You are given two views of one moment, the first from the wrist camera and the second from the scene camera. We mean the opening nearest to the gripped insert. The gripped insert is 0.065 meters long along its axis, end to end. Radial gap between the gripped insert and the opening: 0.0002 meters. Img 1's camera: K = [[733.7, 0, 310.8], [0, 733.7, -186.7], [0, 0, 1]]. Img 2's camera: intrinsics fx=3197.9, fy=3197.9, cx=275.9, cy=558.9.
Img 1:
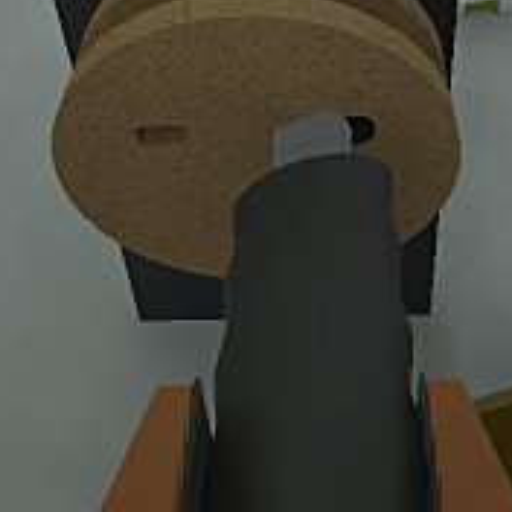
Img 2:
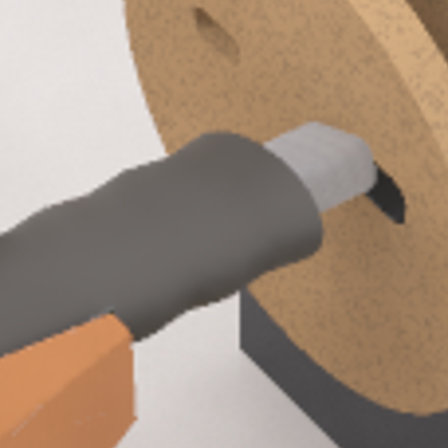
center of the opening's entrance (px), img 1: (335, 131)
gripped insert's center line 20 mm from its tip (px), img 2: (209, 217)
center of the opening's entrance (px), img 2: (369, 178)
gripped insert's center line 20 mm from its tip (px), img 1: (311, 238)

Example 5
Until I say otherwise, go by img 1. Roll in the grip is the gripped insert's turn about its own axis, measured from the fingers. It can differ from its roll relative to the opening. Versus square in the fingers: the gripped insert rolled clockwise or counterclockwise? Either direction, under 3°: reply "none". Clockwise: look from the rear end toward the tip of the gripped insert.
counterclockwise
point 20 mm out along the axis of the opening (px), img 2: (235, 258)

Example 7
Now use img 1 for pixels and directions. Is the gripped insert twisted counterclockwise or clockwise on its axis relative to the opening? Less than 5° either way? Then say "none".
counterclockwise
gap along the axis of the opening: 1.0 mm

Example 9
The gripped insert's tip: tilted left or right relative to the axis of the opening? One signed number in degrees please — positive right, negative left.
0
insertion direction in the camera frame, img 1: [0.00, -0.49, 0.87]
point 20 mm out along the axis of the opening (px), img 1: (339, 249)
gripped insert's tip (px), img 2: (342, 154)
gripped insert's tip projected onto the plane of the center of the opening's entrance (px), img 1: (311, 125)

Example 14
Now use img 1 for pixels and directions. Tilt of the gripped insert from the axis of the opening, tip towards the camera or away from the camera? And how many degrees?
8° away

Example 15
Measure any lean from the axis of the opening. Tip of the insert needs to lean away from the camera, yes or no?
No

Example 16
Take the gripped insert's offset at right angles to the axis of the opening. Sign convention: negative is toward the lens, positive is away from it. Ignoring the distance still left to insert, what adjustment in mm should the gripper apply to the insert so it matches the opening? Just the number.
1.5
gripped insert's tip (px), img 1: (311, 130)
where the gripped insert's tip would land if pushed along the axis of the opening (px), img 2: (348, 150)

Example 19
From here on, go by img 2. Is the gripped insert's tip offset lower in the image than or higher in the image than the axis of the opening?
higher

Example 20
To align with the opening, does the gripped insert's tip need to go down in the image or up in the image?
down
